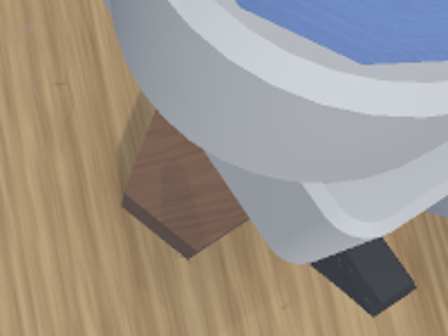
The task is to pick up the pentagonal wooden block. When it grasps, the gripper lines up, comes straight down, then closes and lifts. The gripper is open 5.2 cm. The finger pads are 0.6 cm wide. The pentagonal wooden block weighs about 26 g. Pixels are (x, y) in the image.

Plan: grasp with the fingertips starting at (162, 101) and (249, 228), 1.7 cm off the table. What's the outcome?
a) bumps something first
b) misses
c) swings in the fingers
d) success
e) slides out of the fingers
d
